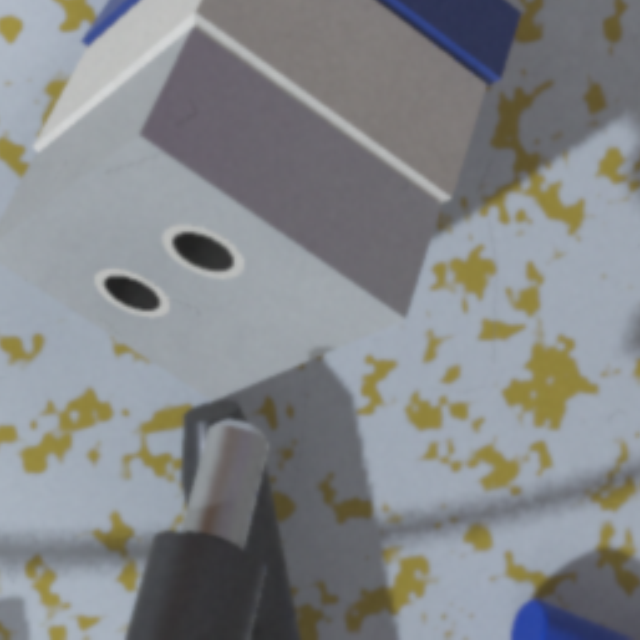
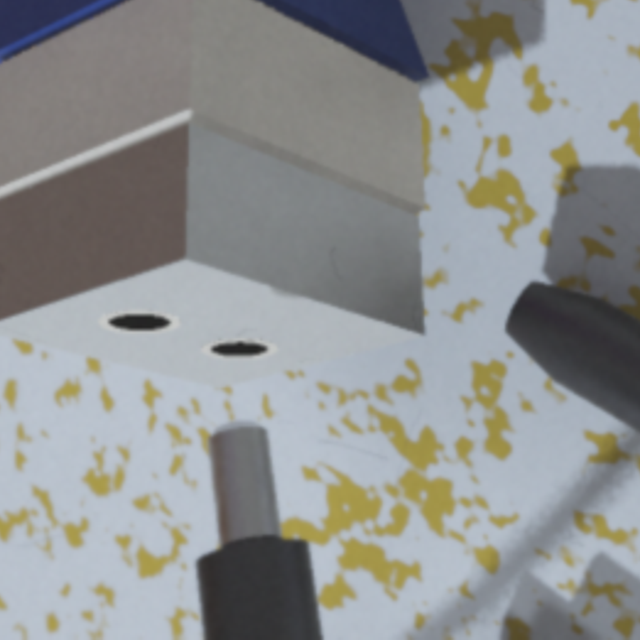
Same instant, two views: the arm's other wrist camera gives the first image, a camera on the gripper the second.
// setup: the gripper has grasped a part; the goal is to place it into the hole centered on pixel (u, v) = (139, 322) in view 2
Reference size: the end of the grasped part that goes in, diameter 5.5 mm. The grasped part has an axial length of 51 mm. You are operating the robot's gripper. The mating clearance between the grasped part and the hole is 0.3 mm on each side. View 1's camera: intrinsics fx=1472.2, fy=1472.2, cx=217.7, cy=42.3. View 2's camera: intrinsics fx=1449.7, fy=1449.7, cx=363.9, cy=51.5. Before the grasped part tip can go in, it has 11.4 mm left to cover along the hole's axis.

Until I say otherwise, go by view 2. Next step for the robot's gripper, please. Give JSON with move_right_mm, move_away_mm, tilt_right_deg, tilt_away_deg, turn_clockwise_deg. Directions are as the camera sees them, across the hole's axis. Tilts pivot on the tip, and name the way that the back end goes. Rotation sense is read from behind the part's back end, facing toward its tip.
{"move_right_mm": -9.1, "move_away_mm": 6.1, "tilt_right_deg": -8, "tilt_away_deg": 4, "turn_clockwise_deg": 0}
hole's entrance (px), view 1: (203, 251)
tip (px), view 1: (241, 428)
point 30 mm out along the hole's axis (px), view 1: (69, 562)
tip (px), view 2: (236, 427)
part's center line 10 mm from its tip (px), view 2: (250, 541)
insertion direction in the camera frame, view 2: [-0.03, -0.89, 0.45]
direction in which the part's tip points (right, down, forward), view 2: [-0.17, -0.85, 0.49]
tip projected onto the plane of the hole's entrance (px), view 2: (237, 303)
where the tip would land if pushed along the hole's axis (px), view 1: (281, 321)
